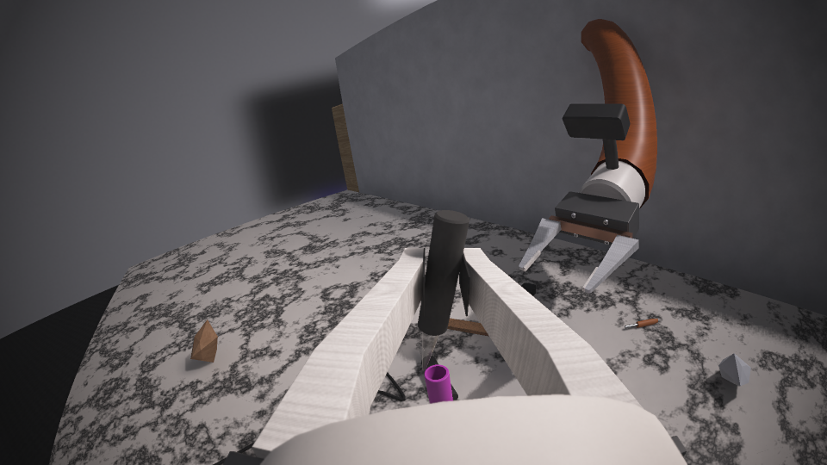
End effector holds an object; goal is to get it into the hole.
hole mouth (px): (436, 372)
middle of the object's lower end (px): (423, 369)
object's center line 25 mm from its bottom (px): (429, 339)
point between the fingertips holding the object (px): (442, 265)
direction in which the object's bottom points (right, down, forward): [-0.12, 0.92, 0.37]
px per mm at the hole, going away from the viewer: 1.1
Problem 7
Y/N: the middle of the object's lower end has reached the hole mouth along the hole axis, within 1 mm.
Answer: yes
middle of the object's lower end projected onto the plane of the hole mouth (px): (423, 370)
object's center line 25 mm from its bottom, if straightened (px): (417, 339)
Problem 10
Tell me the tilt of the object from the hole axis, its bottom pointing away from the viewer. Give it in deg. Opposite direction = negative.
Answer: 3
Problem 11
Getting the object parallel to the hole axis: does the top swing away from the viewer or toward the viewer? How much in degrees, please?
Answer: 3° away
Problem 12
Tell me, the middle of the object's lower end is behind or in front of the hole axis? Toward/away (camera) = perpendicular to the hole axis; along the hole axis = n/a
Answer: behind
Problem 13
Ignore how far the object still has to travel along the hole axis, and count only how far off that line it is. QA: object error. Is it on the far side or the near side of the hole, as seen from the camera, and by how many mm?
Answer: Far side, 4.2 mm
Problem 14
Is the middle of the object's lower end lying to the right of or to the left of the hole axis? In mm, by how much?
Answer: 7.2 mm left
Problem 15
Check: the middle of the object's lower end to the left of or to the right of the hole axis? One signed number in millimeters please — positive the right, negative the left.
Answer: -7.2
